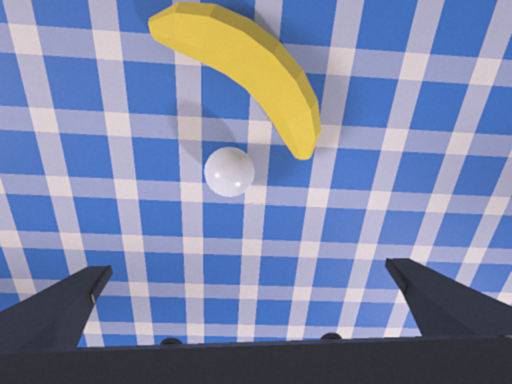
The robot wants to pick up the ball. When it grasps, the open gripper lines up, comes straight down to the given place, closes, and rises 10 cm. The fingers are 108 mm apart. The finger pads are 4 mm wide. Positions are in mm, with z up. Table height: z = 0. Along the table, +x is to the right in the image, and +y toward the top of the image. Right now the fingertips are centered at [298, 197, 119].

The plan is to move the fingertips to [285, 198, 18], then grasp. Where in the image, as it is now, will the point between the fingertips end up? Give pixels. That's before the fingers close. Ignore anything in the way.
[230, 172]

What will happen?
It's held firmly, and lifts cleanly.

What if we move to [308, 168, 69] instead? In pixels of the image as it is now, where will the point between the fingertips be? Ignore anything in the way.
[267, 251]

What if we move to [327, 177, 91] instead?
[307, 262]
